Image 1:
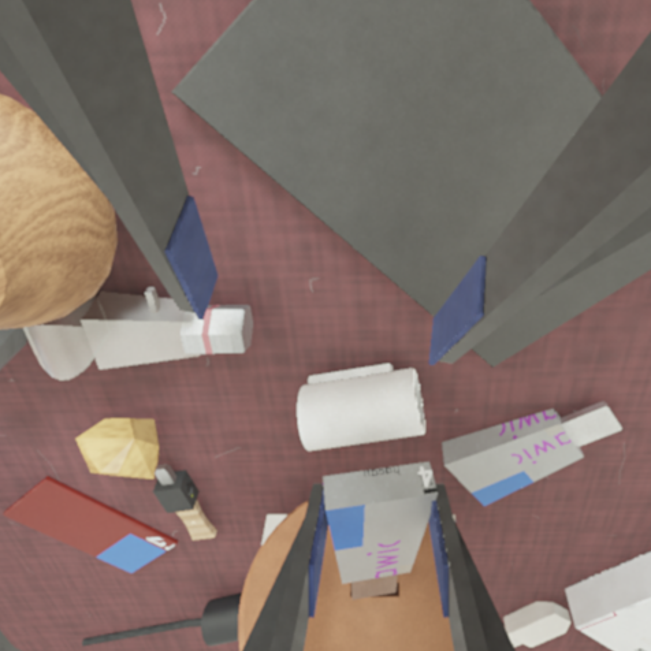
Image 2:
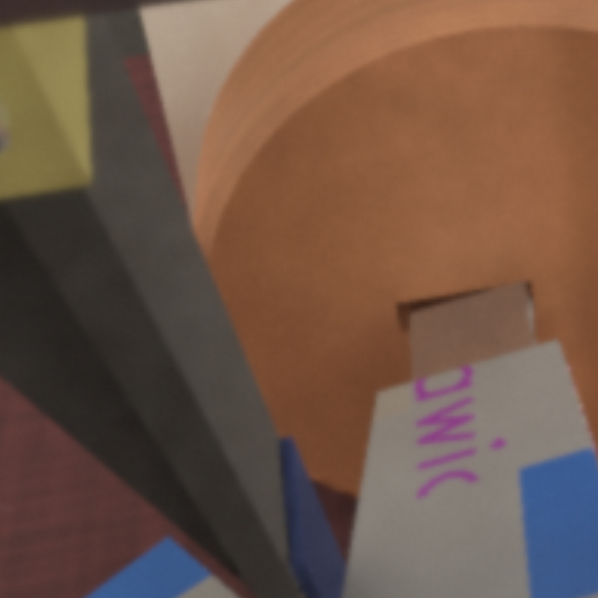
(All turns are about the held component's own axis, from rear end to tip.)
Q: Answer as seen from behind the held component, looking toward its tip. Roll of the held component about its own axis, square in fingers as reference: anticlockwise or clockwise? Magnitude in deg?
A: Anticlockwise, 10°
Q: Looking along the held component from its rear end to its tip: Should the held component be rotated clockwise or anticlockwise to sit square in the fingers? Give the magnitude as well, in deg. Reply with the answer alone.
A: Clockwise, 10°
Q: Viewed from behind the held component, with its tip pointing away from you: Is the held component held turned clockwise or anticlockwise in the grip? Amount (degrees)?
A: Anticlockwise, 10°
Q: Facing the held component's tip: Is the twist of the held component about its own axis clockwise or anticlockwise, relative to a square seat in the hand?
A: Clockwise
